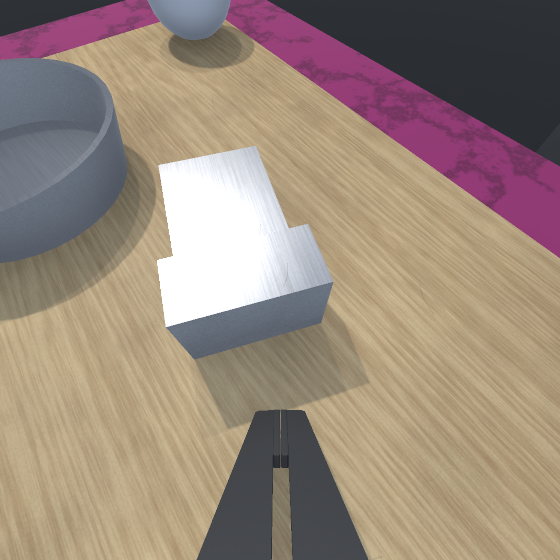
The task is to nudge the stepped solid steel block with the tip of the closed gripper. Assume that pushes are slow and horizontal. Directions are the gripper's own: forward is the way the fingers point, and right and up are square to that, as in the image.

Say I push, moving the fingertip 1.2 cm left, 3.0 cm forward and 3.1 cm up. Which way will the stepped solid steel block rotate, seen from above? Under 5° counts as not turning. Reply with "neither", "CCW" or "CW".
neither

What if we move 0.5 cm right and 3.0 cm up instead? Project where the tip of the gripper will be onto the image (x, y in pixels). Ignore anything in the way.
[293, 342]

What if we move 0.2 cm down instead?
[280, 420]
